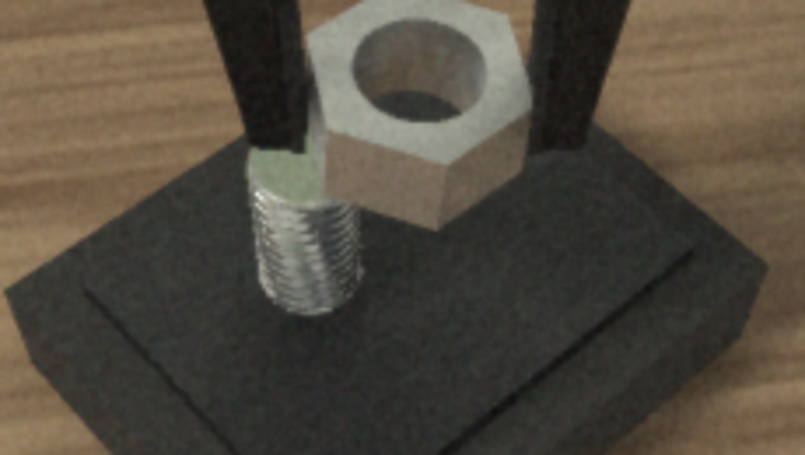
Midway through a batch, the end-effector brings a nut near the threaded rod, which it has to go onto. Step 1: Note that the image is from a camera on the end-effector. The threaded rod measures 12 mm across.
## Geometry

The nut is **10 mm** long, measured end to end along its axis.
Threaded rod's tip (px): (303, 159)
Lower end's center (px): (411, 139)
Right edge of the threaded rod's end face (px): (359, 159)
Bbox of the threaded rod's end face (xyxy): [247, 116, 359, 204]
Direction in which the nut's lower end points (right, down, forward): [-0.08, 0.53, 0.84]
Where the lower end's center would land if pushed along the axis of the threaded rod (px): (409, 189)
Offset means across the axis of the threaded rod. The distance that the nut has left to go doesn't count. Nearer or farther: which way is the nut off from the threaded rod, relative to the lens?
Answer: Nearer
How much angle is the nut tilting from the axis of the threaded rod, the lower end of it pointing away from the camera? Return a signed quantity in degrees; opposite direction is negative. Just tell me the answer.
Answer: 0
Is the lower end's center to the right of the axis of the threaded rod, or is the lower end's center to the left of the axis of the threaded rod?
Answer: Right
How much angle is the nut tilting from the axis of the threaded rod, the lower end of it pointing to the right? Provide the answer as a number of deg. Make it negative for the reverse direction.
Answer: -3
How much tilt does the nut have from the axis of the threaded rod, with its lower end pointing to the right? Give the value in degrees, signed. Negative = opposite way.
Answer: -3
